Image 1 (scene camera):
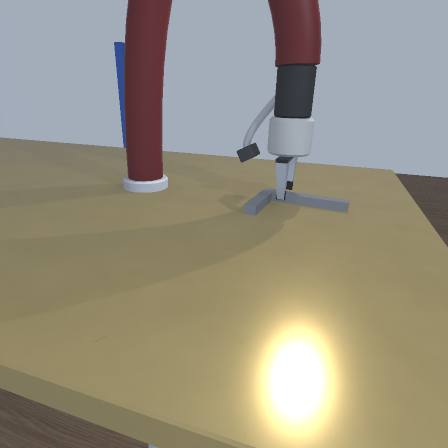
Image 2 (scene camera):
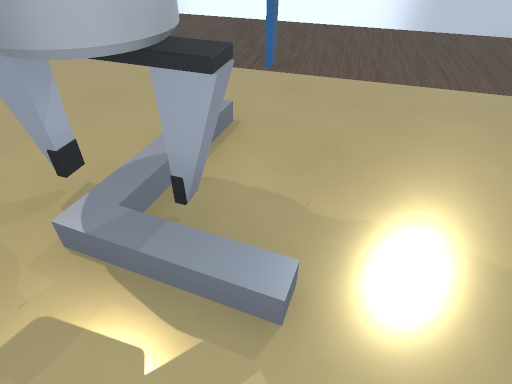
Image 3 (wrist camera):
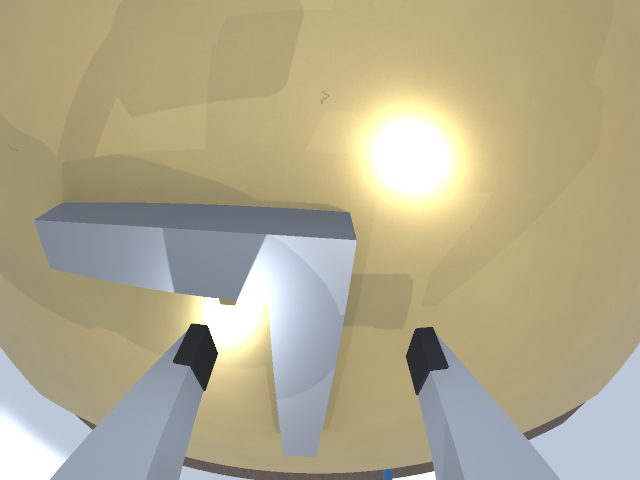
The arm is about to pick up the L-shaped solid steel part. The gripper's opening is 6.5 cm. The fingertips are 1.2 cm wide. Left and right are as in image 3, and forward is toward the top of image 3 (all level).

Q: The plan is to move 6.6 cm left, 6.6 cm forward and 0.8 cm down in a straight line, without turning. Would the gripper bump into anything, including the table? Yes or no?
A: Yes
